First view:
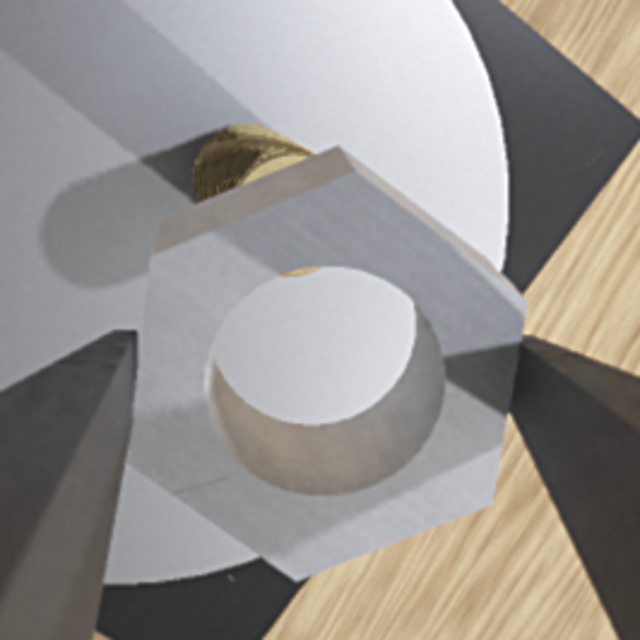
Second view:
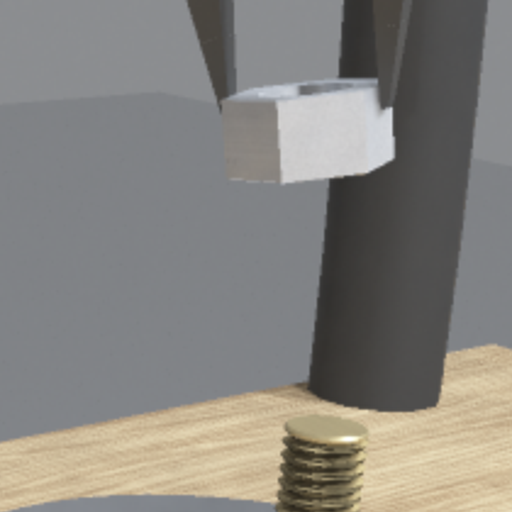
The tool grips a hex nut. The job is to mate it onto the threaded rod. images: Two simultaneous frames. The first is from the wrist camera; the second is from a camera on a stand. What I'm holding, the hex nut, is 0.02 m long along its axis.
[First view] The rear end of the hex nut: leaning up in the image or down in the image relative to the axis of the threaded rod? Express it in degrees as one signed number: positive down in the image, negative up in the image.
0
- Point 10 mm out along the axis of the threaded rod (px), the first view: (304, 226)
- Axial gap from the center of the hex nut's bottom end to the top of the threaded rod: 68.1 mm
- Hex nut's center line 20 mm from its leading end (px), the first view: (325, 382)
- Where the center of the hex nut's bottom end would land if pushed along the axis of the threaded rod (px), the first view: (222, 220)
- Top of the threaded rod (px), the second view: (327, 426)
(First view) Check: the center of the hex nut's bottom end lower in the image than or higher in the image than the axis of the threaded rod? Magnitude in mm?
Lower, 0.4 mm
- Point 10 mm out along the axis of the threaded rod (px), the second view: (331, 390)
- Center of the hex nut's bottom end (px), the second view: (310, 169)
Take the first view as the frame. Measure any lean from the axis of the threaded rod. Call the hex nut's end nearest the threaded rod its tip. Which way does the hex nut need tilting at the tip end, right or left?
Left
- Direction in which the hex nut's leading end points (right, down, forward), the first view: [-0.01, -0.20, 0.98]
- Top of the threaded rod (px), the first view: (292, 215)
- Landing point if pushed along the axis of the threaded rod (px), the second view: (281, 419)
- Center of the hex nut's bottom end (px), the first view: (312, 327)
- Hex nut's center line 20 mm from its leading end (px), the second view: (305, 91)
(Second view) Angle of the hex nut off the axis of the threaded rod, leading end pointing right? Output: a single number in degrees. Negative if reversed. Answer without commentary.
+10
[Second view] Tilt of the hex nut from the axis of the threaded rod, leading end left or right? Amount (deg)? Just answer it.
Right, 10°
